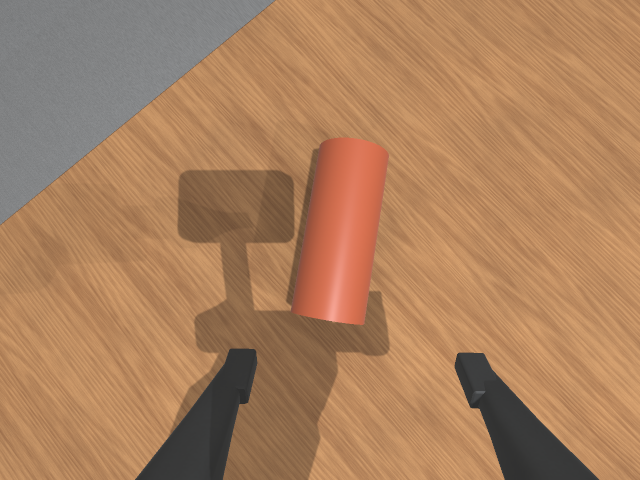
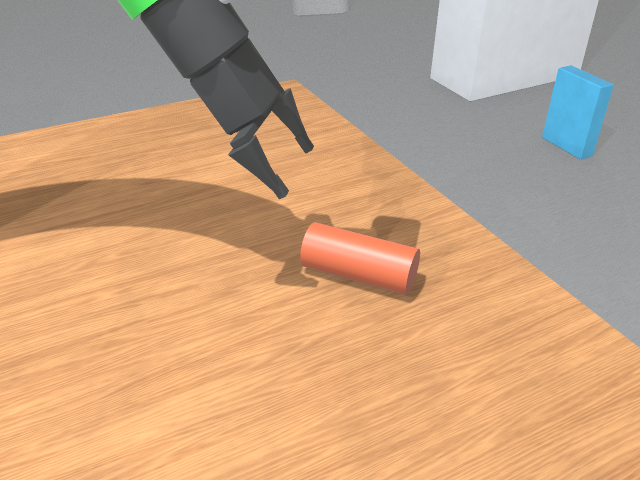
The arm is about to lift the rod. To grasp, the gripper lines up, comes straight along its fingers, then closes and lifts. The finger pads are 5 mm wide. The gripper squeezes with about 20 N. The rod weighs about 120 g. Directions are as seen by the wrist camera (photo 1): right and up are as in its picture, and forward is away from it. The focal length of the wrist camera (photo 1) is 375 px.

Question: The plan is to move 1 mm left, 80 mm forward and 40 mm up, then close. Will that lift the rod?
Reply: Yes.

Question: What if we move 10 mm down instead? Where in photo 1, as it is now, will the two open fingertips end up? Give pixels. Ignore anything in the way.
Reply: [257, 384] and [455, 388]

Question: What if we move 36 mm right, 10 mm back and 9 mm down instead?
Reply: [363, 394] and [579, 398]

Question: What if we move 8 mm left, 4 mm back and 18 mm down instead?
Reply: [232, 413] and [436, 418]

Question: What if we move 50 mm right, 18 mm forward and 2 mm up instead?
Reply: [392, 336] and [568, 339]

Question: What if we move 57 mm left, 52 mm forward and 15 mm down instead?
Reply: [157, 354] and [298, 356]

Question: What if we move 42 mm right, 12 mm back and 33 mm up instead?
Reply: [383, 261] and [603, 264]
